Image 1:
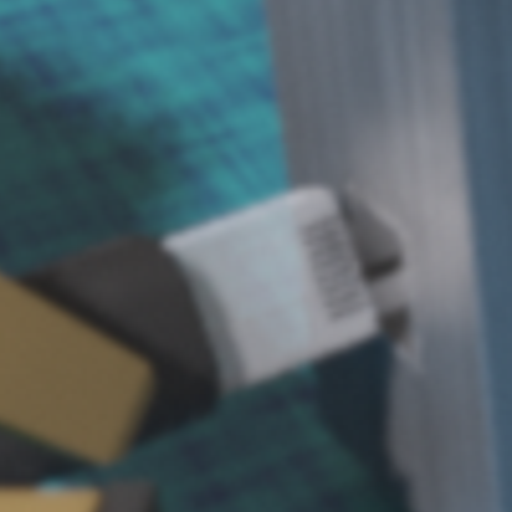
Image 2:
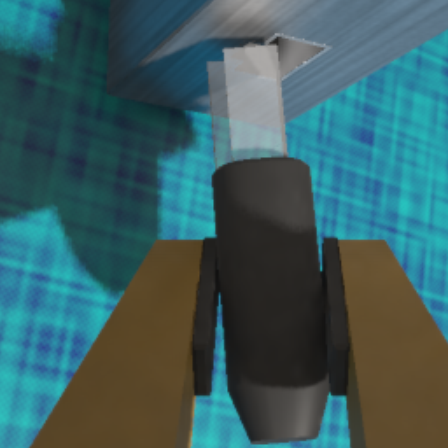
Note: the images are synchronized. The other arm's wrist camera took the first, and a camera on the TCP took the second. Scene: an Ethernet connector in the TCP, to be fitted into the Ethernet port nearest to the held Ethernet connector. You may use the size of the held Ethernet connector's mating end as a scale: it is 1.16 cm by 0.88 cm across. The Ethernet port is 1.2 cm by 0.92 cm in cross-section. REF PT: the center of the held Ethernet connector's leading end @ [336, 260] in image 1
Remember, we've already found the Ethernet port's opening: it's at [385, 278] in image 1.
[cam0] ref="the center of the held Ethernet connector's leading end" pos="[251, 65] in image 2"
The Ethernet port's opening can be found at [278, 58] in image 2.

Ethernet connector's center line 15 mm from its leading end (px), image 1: [171, 325]
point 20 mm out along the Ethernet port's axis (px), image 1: [158, 374]
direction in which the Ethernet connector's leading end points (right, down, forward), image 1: [0.76, -0.37, 0.54]
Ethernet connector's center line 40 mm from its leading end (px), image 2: [278, 377]
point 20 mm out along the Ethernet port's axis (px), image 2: [278, 206]
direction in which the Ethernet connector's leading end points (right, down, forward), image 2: [-0.09, -0.96, 0.25]
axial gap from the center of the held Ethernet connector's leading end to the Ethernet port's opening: 2 mm
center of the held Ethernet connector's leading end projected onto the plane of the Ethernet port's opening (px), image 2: [251, 51]
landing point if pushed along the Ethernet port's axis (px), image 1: [357, 252]
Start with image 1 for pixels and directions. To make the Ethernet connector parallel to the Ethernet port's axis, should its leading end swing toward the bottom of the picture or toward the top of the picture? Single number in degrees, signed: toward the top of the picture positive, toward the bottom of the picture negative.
1
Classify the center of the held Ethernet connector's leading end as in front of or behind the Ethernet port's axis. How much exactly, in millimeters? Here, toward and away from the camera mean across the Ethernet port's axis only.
behind, 3 mm
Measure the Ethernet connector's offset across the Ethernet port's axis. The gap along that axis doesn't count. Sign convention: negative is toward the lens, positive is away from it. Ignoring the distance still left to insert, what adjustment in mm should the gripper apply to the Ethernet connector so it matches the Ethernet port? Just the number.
-3
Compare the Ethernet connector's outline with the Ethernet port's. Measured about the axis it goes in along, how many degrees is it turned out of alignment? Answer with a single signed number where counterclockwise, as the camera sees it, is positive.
+30 degrees
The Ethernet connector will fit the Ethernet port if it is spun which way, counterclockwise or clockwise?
clockwise
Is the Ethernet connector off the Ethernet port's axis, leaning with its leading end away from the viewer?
yes
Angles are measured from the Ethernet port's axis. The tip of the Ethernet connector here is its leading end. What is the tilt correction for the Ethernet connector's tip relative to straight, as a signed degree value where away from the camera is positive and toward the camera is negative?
-5°
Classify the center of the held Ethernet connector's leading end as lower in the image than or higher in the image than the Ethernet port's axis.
higher
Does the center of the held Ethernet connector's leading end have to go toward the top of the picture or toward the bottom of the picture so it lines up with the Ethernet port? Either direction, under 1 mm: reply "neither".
down
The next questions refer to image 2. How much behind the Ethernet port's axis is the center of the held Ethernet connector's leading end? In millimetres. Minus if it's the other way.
-2
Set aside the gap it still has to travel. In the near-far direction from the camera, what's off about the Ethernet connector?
It's too near the camera.
